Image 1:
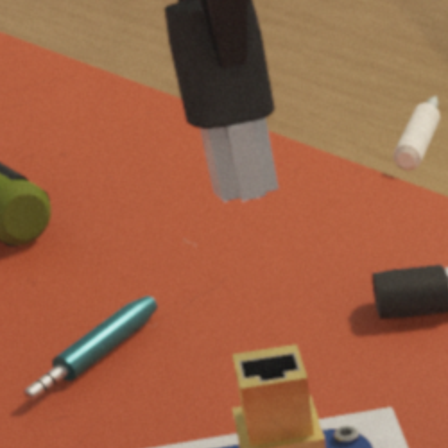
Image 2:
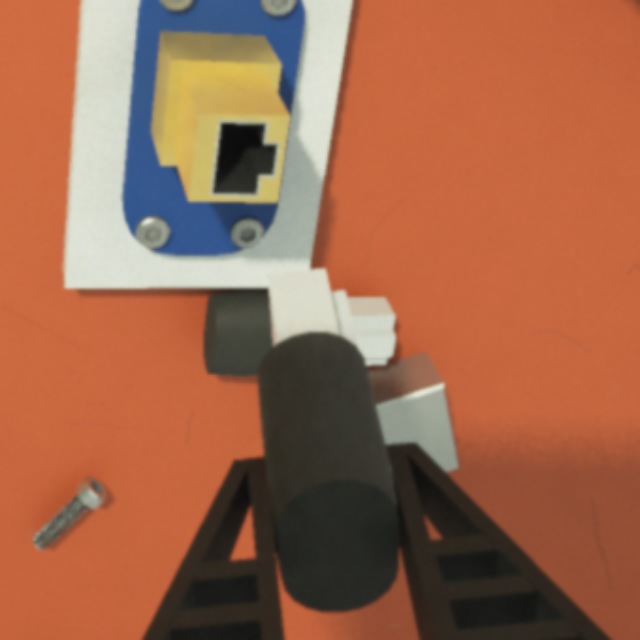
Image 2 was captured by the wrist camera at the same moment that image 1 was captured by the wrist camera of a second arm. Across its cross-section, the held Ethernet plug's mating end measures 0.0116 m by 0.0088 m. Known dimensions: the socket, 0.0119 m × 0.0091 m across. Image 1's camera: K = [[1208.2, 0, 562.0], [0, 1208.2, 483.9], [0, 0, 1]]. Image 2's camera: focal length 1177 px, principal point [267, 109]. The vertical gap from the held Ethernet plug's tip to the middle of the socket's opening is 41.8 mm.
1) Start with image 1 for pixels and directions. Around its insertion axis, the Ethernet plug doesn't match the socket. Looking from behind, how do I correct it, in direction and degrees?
Clockwise by 11°

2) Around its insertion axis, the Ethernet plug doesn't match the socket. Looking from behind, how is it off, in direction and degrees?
Counter-clockwise by 11°

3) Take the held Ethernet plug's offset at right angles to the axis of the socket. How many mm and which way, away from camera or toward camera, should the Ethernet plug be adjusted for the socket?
1 mm toward the camera.

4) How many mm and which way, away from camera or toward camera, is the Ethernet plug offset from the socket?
1 mm away from the camera.

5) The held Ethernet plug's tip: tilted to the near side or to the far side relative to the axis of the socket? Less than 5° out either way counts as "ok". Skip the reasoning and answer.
Near side

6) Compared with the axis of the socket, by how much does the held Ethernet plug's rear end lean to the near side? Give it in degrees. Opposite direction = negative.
-7
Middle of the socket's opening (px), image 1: [269, 365]
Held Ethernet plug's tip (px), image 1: [246, 191]
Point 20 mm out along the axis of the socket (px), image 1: [258, 287]
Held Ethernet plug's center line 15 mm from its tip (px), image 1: [231, 117]
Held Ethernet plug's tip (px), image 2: [298, 311]
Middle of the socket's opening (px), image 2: [239, 158]
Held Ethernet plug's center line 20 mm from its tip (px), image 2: [318, 426]
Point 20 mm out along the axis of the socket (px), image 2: [266, 224]
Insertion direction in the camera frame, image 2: [-0.21, -0.40, 0.89]
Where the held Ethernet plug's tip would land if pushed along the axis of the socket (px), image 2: [234, 155]
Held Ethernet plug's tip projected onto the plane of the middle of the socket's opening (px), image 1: [271, 363]
